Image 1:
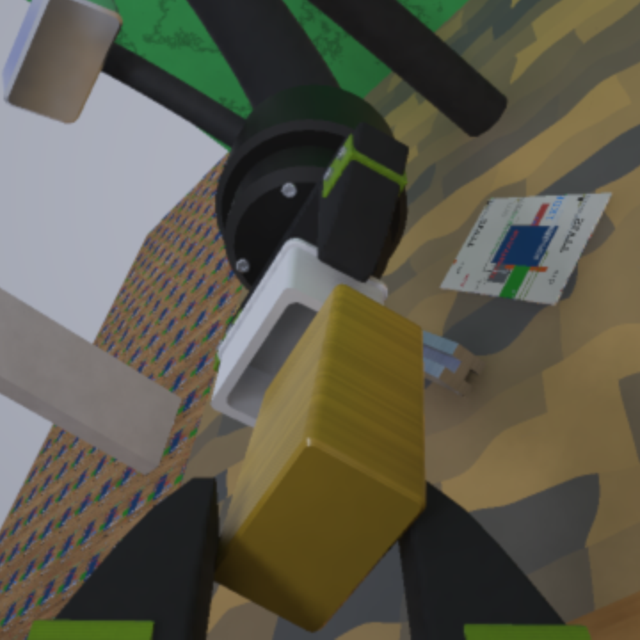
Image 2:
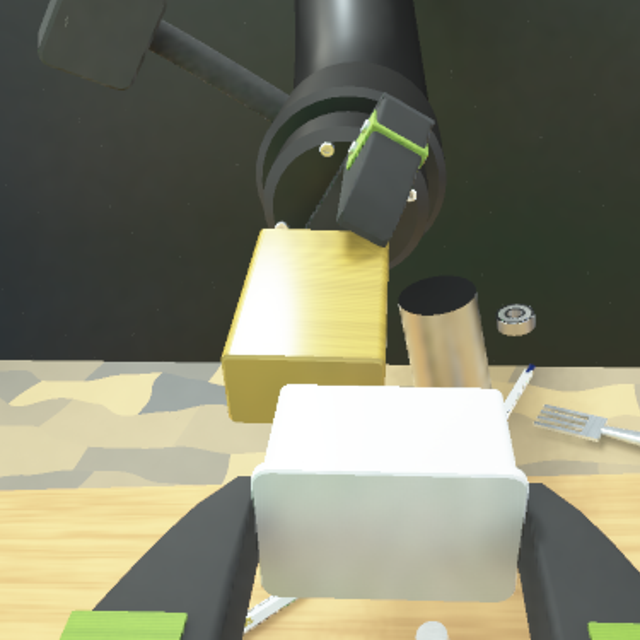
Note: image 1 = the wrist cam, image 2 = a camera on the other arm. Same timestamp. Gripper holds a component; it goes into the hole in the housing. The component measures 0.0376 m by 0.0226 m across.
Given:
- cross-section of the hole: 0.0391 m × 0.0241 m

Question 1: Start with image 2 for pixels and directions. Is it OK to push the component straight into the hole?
No. Swing the component's rear end 6 deg further from the camera, pivoting on its leading end. Move the component 20.1 mm to the right and 3.9 mm nearer to the camera. Then guide it straight in.

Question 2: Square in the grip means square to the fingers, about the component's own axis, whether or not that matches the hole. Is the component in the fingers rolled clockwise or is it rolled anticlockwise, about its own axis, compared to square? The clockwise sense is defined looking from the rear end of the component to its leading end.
Clockwise
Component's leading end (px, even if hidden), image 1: [341, 362]
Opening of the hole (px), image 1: [295, 372]
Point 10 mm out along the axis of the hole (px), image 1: [293, 397]
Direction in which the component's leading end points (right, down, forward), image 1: [0.15, -0.36, 0.92]
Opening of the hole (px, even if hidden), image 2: [390, 443]
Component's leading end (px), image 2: [304, 393]
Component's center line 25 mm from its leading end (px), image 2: [315, 322]
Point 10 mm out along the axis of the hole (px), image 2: [391, 410]
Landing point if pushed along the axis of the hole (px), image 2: [294, 448]
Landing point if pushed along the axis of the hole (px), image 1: [341, 320]
